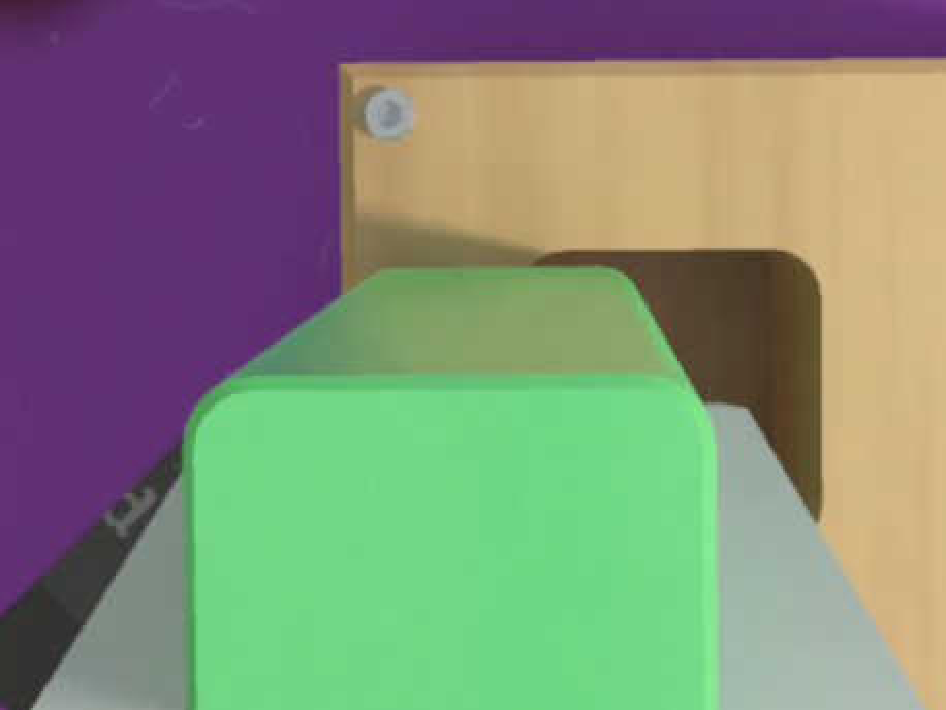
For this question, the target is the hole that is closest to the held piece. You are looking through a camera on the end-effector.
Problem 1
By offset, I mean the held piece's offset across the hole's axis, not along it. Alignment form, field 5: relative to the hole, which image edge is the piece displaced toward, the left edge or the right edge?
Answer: Left edge

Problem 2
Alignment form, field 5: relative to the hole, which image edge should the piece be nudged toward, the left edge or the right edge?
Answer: Right edge

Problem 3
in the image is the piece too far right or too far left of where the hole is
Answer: too far left
